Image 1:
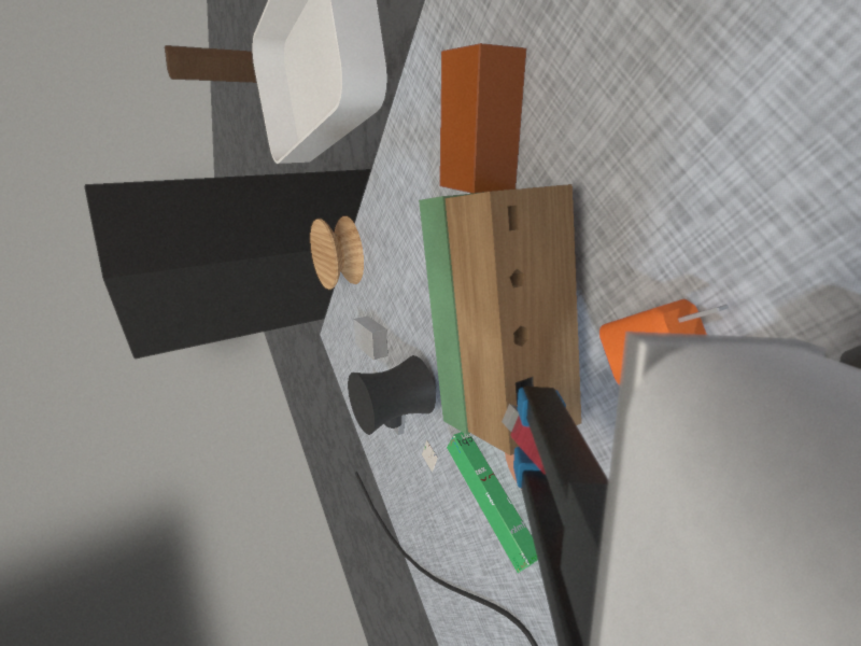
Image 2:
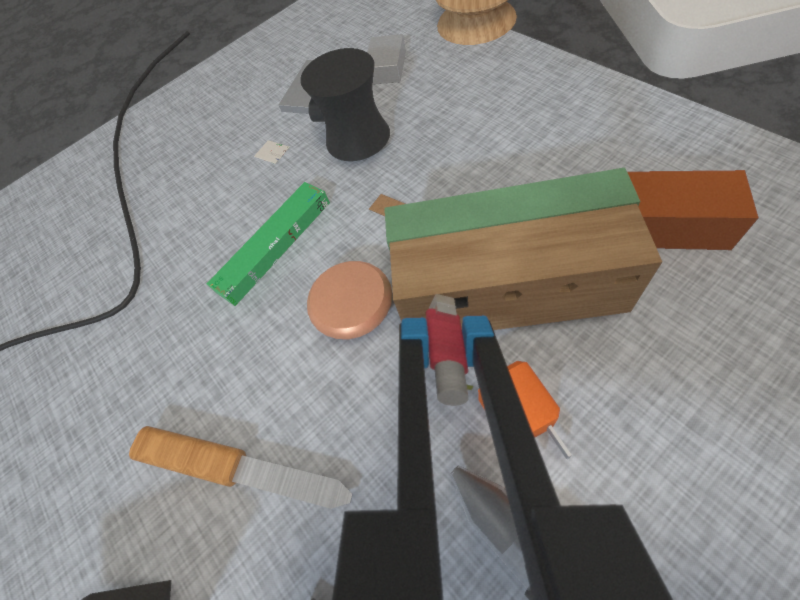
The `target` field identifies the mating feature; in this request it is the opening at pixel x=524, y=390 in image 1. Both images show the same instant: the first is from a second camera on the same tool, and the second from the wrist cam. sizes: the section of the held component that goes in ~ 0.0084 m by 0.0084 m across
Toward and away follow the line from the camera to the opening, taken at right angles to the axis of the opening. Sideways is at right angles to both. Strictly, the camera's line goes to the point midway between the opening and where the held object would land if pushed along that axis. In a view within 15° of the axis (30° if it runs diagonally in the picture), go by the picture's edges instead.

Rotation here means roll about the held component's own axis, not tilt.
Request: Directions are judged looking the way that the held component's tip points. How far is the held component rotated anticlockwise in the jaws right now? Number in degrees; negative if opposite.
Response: -21

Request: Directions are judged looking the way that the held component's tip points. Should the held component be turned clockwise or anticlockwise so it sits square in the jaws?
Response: Anticlockwise

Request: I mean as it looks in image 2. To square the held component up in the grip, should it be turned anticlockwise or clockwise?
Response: Anticlockwise

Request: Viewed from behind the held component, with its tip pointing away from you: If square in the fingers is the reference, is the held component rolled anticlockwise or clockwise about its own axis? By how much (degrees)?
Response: 21° clockwise
